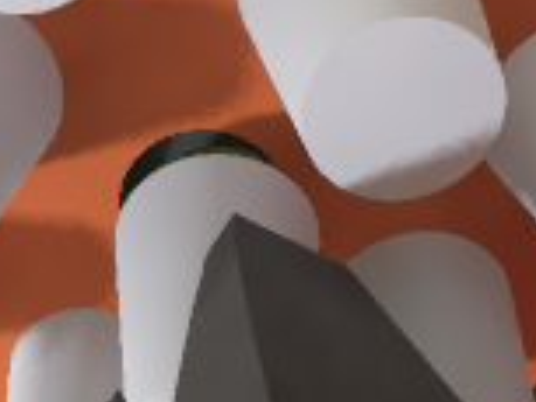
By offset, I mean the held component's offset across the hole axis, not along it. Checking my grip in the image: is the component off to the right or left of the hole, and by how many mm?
Right, 2.2 mm
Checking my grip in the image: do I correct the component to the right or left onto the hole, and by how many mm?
Left, 2.2 mm
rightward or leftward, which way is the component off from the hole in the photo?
rightward
